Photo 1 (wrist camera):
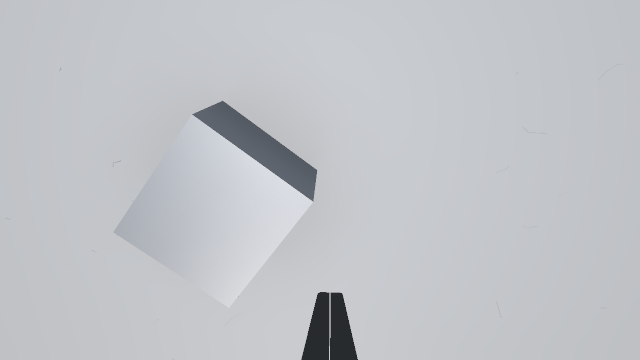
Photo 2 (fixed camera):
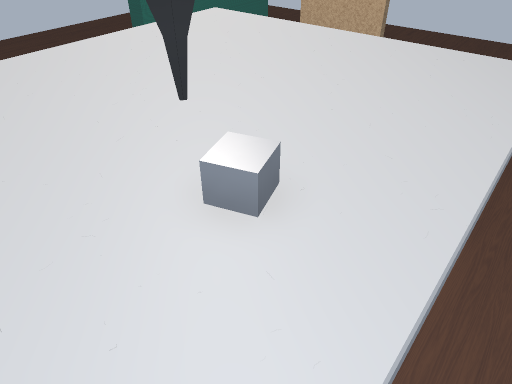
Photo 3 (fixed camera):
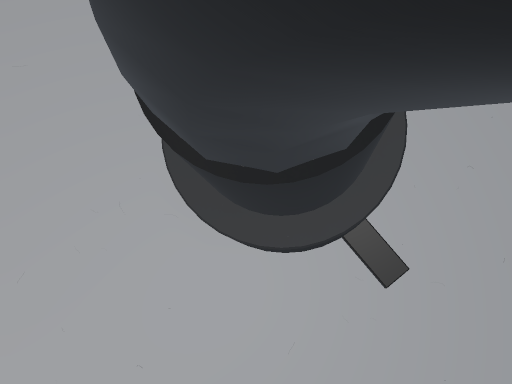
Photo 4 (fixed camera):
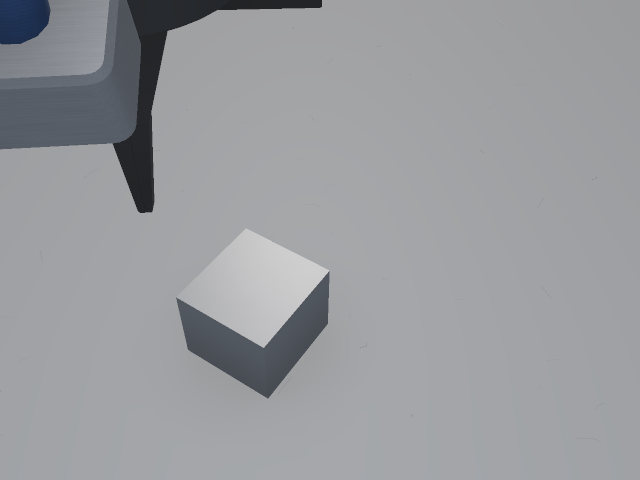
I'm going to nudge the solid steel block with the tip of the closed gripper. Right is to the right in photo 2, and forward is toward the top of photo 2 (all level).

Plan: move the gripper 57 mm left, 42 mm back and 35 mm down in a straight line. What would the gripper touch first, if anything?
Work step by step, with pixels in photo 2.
Path of the gripper's tip: (183, 99) to (91, 176)
Height above the table: 85 mm to 50 mm
Nothing is in the way.
Answer: Nothing
